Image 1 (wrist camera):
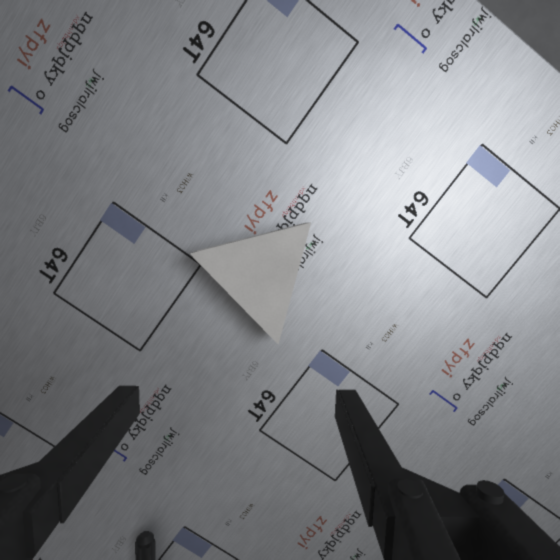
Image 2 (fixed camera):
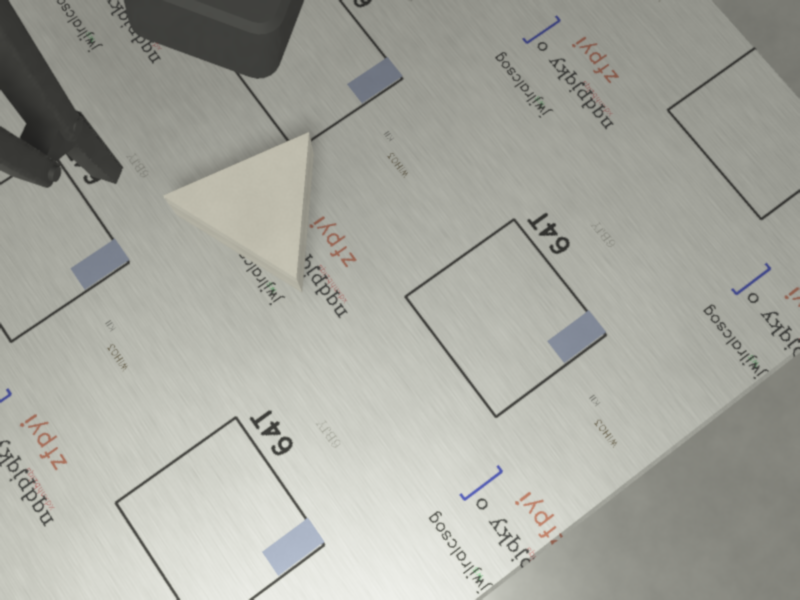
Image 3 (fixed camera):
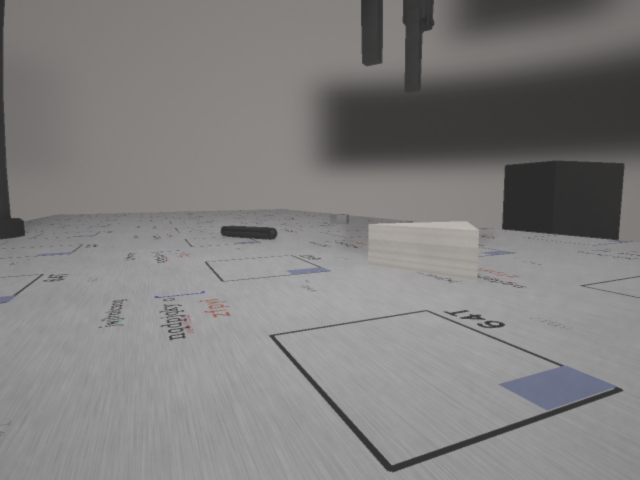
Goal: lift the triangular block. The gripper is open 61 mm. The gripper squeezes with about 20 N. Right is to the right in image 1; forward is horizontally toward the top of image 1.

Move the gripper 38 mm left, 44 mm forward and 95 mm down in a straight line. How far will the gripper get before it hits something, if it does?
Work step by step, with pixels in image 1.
Path of the gripper's tip: [237, 401] to [182, 241]
Height above the table: 113 mm to 17 mm
After 103 mm, a finger hits the triangular block at [244, 242].
Answer: About 103 mm
